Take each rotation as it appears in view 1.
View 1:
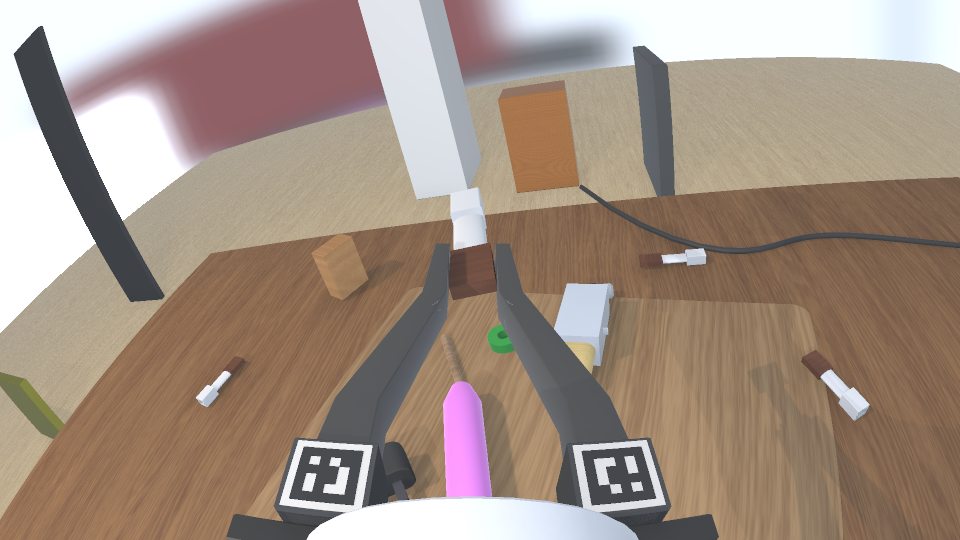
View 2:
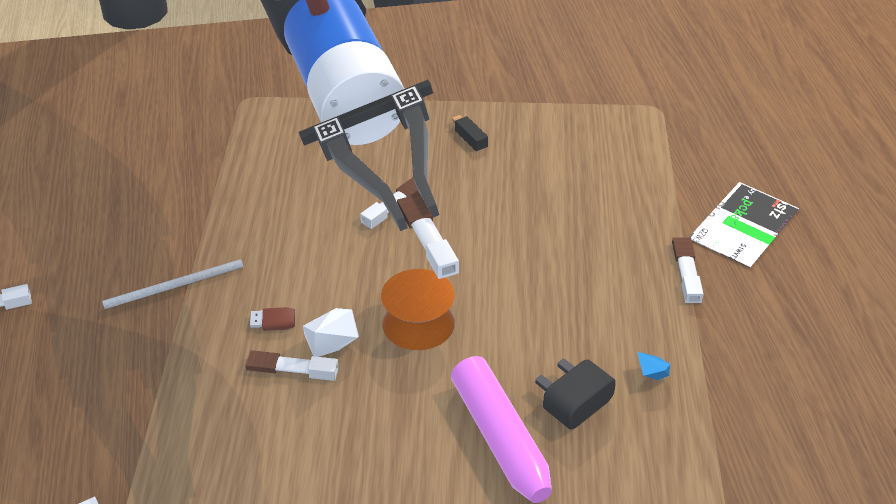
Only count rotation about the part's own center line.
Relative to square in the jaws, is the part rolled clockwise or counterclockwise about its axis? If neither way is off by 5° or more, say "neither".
counterclockwise

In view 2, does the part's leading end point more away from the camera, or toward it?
toward

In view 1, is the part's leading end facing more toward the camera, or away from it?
away
